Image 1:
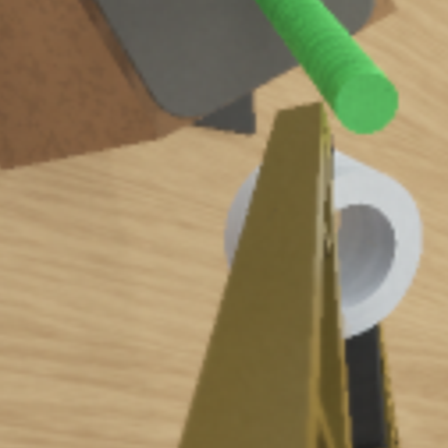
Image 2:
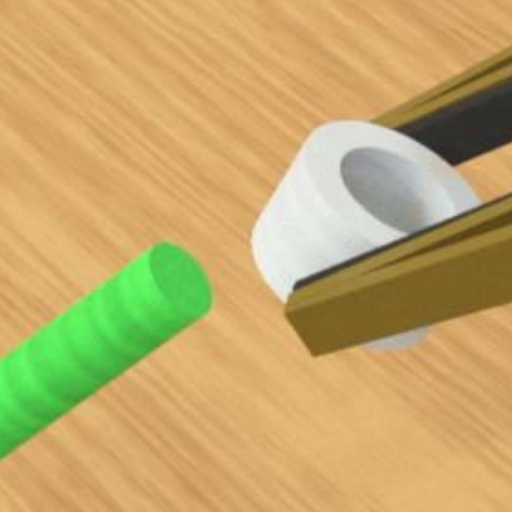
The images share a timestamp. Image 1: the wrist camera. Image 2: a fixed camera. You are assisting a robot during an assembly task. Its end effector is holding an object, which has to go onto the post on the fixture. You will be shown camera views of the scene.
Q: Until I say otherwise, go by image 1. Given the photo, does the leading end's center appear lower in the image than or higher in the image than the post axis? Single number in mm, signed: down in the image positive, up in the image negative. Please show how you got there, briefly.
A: Leading end at (296, 223), post at (367, 103)
Gap along the axis ≈ 5.9 mm
Pushed straight on, it lands at (285, 202)
Its miss has a component of 91.4 px down in the image
Scale that way ≈ 8.41 px/mm
Offset = 91.4 / 8.41 = 10.9 mm
Answer: +10.9
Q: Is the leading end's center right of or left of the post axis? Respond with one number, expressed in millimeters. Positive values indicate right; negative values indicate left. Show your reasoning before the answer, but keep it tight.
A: Leading end at (296, 223), post at (367, 103)
Gap along the axis ≈ 5.9 mm
Pushed straight on, it lands at (285, 202)
Its miss has a component of 81.6 px left
Scale that way ≈ 8.9 px/mm
Offset = 81.6 / 8.9 = 9.2 mm
Answer: -9.2
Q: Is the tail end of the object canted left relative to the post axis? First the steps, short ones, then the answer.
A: Leading end at (296, 223)
10 mm back along its center line: (348, 255)
If it were straight, that would be at (317, 265)
The difference has a component of 32.4 px right
At about 9.83 px/mm, that's 32.4 / 9.83 = 3.3 mm
Its tail end leans asin(3.3 / 10) = 19° that way, so its leading end points left
Answer: No
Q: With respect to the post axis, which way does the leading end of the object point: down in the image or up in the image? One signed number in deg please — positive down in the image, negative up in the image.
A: +3
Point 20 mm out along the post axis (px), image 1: (420, 172)
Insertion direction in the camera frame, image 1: [-0.22, -0.30, 0.93]
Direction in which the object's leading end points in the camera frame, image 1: [-0.53, -0.22, 0.82]
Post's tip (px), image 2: (180, 279)
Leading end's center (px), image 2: (342, 278)
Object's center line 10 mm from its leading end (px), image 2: (396, 195)
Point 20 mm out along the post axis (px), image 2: (352, 155)
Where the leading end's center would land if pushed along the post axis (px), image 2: (294, 311)
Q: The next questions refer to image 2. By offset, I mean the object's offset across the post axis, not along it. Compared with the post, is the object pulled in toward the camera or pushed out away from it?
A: Pushed out
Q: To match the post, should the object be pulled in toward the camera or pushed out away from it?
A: Pulled in
